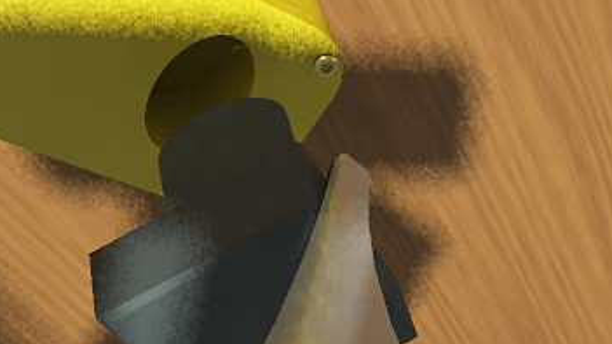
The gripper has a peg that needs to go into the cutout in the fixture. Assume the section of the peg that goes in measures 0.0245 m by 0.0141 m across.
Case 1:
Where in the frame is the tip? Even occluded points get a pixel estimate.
(221, 136)

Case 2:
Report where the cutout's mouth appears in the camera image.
(199, 96)

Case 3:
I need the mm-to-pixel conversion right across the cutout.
5.7

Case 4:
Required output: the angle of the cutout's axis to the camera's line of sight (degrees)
34°

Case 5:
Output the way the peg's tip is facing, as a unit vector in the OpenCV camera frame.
[-0.30, -0.68, 0.67]

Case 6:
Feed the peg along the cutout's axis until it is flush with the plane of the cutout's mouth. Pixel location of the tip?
(214, 102)

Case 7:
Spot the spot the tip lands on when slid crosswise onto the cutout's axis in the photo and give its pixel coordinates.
(206, 130)

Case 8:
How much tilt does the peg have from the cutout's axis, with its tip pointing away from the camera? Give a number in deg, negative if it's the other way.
-1

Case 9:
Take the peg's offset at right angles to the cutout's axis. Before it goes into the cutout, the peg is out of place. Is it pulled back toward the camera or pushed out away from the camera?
Pushed out

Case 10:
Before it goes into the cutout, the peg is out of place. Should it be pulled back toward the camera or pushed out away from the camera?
Pulled back

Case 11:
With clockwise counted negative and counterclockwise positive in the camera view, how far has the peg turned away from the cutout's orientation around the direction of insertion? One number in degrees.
-30°

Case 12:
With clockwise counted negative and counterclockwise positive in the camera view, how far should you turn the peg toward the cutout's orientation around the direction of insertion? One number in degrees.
+30°

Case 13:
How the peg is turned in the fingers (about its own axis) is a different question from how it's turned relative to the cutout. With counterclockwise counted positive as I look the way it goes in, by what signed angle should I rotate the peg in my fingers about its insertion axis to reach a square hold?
24°

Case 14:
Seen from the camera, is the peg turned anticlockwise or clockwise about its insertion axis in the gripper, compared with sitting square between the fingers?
Clockwise
